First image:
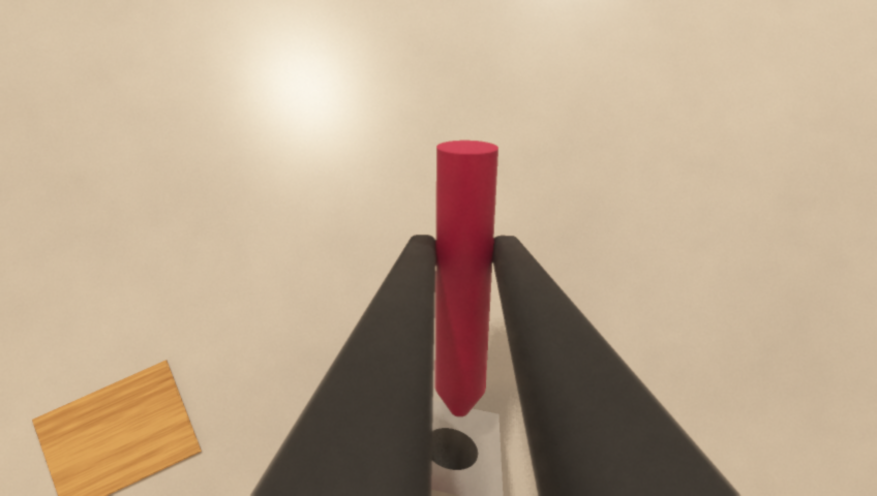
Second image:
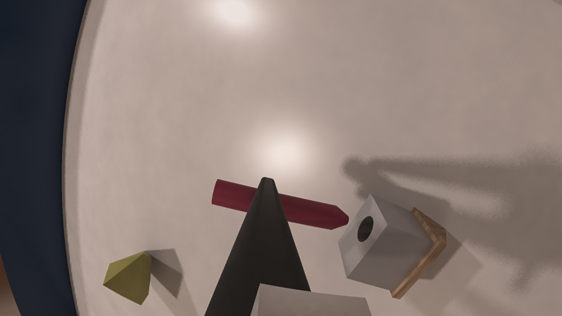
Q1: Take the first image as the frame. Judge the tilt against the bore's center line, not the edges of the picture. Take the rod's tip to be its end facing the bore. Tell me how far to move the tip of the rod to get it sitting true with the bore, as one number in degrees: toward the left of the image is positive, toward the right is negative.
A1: 11°

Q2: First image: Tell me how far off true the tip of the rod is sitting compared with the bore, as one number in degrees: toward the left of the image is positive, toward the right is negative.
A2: -11°

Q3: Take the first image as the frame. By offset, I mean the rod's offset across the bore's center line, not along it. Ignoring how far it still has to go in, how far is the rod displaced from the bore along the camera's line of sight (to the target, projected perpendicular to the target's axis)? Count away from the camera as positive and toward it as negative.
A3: +2.1 mm

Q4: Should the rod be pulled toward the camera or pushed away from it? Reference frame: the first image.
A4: pulled
